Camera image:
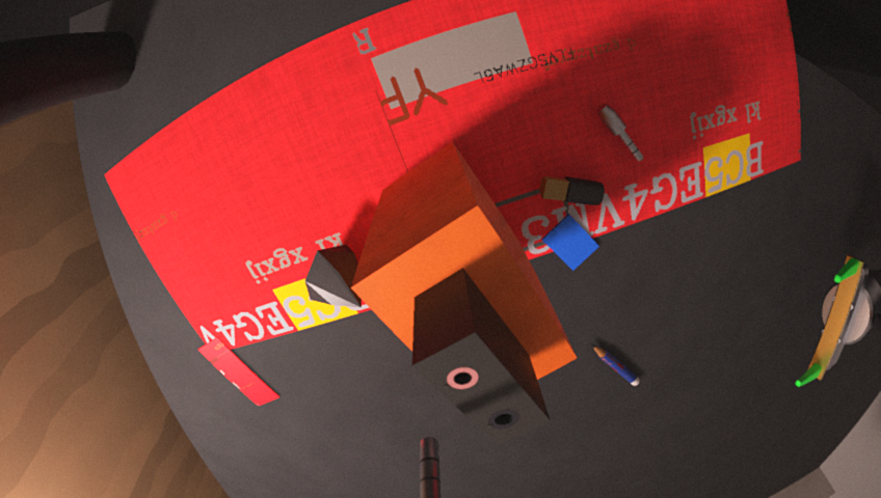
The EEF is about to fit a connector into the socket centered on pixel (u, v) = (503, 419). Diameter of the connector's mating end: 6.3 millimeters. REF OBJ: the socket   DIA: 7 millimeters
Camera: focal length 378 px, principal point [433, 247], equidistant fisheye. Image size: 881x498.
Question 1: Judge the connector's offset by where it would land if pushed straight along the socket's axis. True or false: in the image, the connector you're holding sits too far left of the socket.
True
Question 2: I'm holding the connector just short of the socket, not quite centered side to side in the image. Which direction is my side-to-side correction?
Rightward.
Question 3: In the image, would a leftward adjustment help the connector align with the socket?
No
